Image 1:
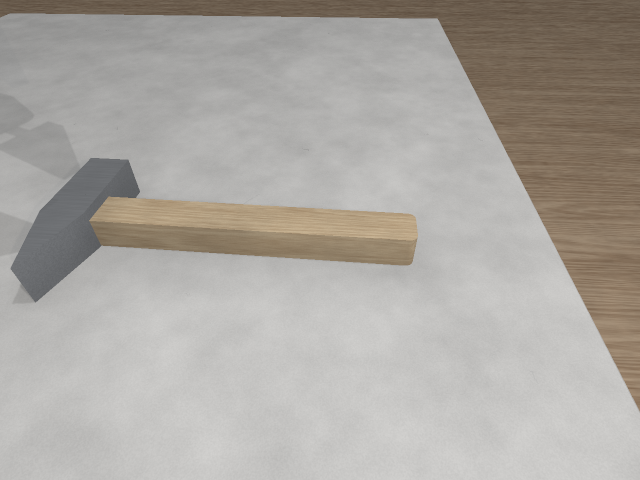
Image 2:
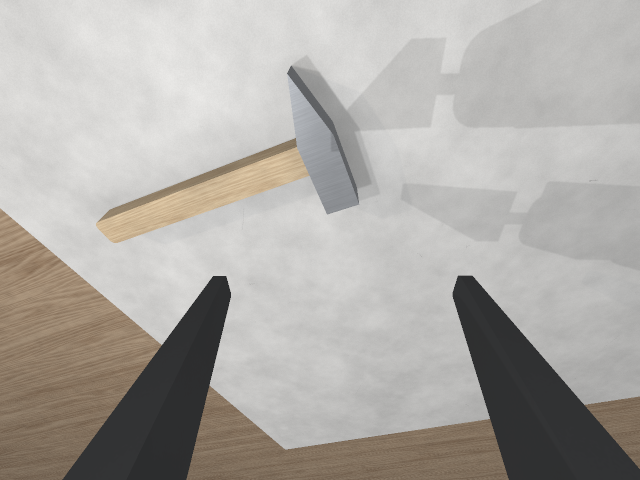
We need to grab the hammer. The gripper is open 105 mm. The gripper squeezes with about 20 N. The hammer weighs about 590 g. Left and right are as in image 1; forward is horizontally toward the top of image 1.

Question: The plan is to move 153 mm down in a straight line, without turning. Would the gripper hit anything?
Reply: Yes.
